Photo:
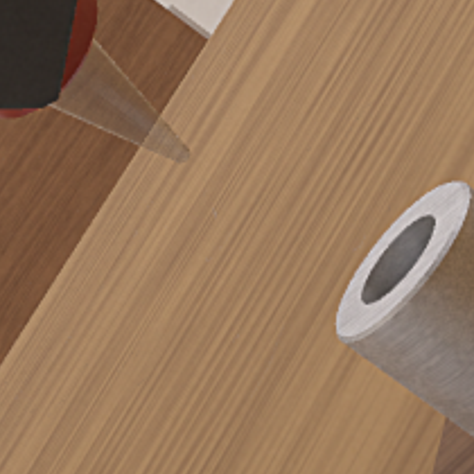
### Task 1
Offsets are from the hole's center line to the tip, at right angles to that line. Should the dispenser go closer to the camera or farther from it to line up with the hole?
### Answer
Closer
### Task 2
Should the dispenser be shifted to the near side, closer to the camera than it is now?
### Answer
Yes
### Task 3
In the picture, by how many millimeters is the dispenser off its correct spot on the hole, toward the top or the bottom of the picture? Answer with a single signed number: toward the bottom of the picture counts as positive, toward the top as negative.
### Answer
+4.0 mm
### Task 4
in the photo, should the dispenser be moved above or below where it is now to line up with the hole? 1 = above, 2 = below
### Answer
1
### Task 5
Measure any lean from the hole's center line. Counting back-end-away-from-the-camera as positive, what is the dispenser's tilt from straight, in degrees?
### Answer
-32 degrees
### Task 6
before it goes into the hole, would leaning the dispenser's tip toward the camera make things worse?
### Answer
no
